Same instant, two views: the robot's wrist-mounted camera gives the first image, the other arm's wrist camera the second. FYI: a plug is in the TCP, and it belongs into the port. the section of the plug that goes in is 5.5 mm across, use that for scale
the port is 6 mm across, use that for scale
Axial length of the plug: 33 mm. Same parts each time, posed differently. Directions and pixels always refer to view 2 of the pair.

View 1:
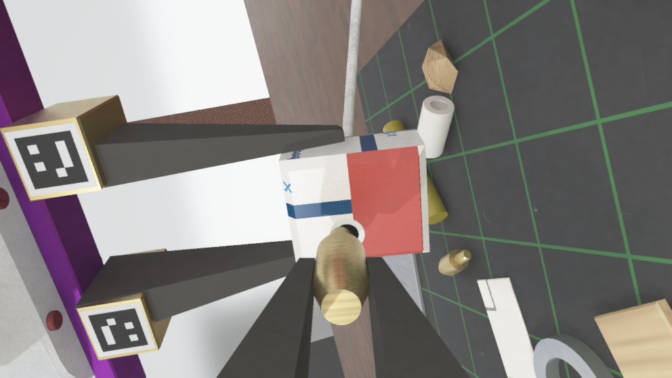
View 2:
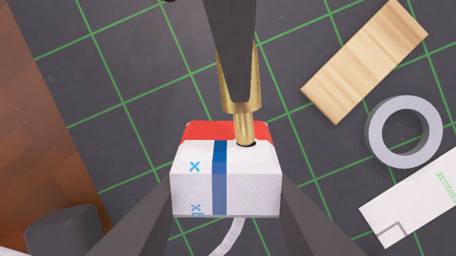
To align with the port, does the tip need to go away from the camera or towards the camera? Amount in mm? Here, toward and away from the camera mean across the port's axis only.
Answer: 1.6 mm away
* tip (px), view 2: (245, 142)
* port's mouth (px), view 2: (246, 143)

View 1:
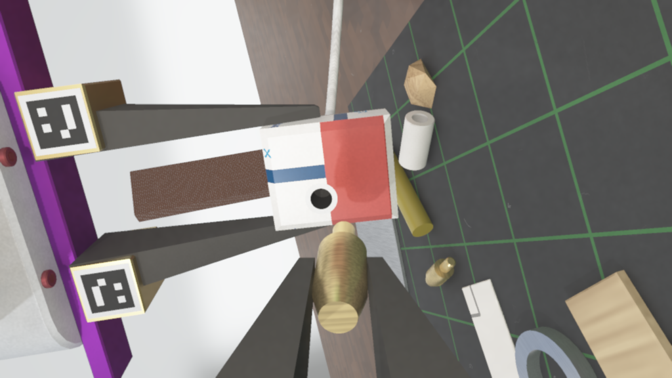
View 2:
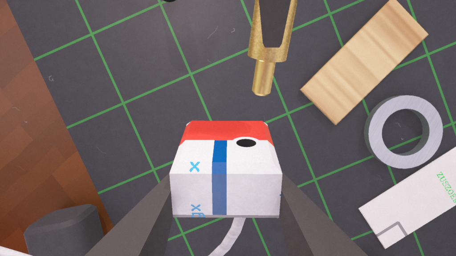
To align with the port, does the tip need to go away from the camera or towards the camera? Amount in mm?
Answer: 5.9 mm towards
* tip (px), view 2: (260, 93)
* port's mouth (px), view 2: (246, 143)

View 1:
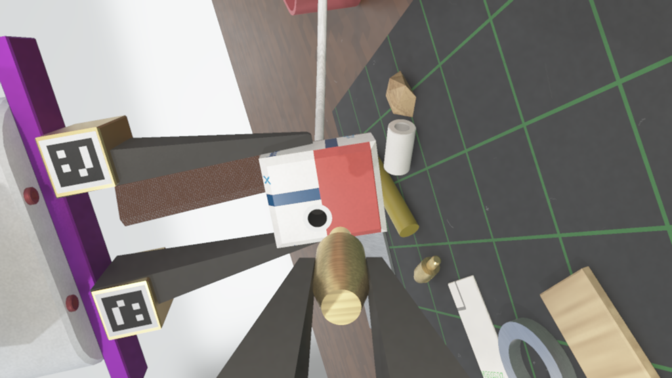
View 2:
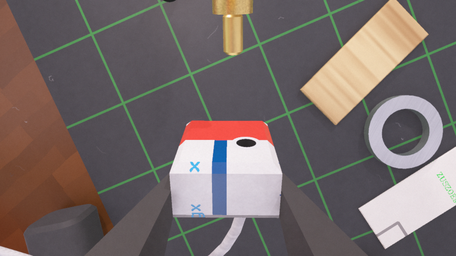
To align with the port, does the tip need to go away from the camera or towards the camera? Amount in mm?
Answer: 6.3 mm towards
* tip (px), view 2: (233, 53)
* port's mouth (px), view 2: (246, 143)

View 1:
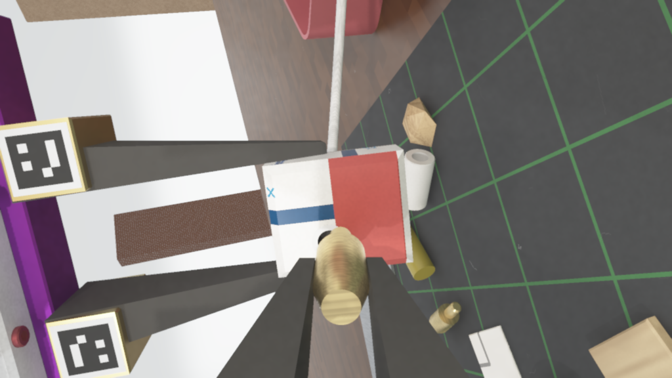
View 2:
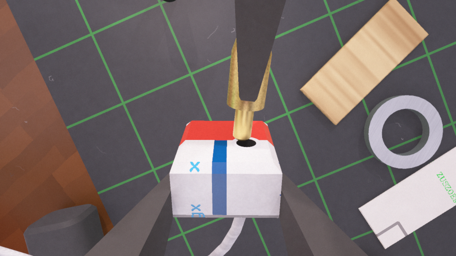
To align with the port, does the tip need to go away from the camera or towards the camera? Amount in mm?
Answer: 2.8 mm towards
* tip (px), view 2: (241, 138)
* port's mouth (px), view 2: (246, 143)

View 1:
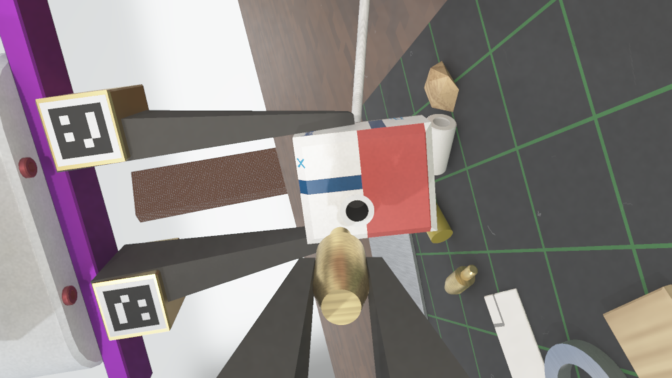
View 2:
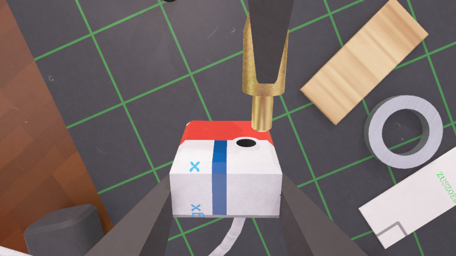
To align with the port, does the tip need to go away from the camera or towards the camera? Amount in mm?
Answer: 4.5 mm away
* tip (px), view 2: (261, 129)
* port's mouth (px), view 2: (246, 143)

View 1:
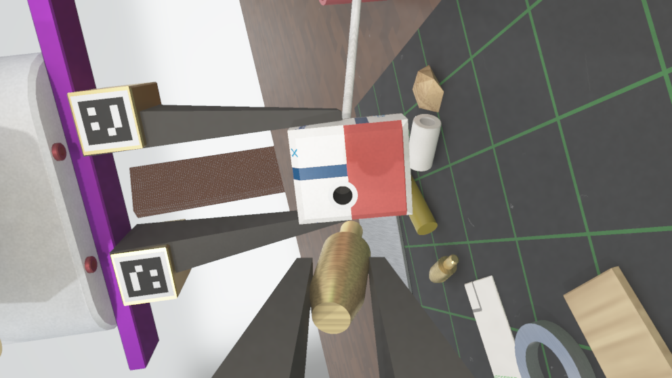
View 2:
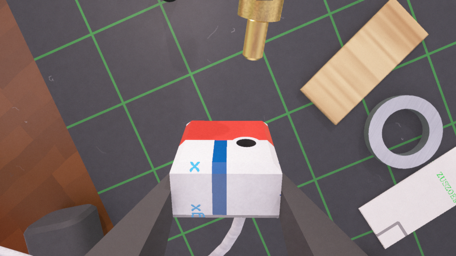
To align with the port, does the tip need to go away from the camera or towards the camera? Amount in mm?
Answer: 2.1 mm towards
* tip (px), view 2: (252, 58)
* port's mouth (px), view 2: (246, 143)
